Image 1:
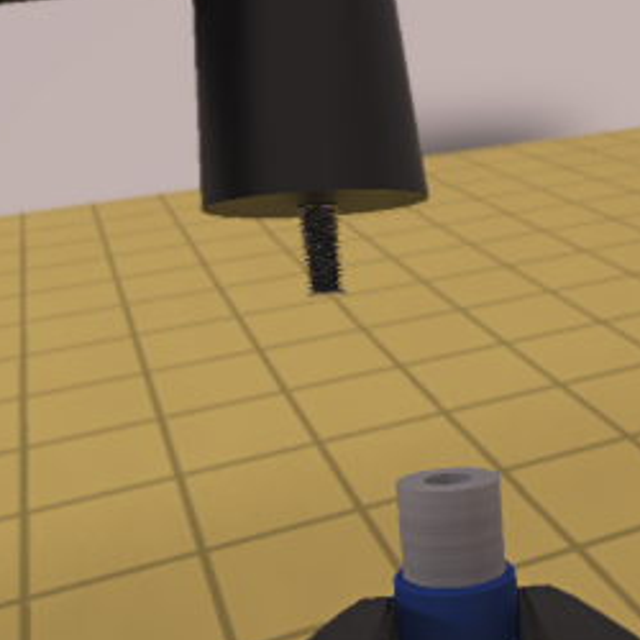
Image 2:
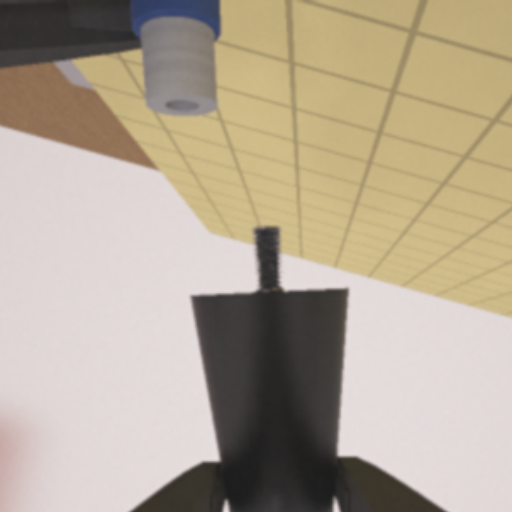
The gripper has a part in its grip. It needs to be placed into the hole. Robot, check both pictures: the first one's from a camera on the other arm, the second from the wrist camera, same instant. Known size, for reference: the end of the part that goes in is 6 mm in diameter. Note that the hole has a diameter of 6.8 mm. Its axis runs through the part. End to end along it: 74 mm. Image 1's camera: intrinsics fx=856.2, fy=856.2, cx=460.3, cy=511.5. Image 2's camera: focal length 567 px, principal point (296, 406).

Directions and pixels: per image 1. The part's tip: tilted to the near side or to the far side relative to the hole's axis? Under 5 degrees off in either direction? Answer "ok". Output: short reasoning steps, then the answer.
If it were straight, the part would be seen about 90° from end-on
It's seen about 91° from end-on
Its tail end leans 91 - 90 = 1° to the far side, so its tip points to the near side
Answer: ok
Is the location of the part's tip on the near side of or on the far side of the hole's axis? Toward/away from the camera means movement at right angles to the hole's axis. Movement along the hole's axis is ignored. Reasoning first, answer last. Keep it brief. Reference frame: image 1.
Image 1: tip at (326, 295), hole at (447, 479)
Image 2: tip at (266, 227), hole at (182, 105)
Let g be the gap along the axis, d the offset away from image 1's camera, and s the offset to the right in image 1
s ≈ -14.5 mm
In image 1 it looks 27.4 mm out along the axis: 0.98 g + 0.22 d + 0.01 s = 27.4
In image 2 it looks 14.6 mm across the axis (right is positive): 1.0 d - 0.09 s = 14.6
Solving: g = 25.1 mm, d = 13.3 mm
Answer: far side
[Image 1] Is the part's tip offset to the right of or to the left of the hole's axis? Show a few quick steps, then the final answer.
Tip at (326, 295), hole at (447, 479)
Gap along the axis ≈ 25.3 mm
Pushed straight in, it lands at (344, 468)
Its miss has a component of 101.1 px left
Scale that way ≈ 6.99 px/mm
Offset = 101.1 / 6.99 = 14.5 mm
Answer: left
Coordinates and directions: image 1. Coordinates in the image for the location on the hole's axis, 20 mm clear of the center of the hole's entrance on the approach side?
(436, 329)
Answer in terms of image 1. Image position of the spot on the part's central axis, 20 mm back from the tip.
(310, 145)
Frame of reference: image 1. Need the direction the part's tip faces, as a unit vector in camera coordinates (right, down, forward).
[0.07, 0.97, 0.24]
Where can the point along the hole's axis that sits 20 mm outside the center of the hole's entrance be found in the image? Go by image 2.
(188, 209)
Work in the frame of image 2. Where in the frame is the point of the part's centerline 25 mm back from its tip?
(273, 356)
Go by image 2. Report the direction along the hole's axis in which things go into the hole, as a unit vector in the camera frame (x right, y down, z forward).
[-0.03, -0.98, -0.20]
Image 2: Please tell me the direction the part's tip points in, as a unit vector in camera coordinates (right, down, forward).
[-0.05, -0.98, -0.20]
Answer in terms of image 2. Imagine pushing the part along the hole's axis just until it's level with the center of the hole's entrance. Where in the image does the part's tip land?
(261, 84)
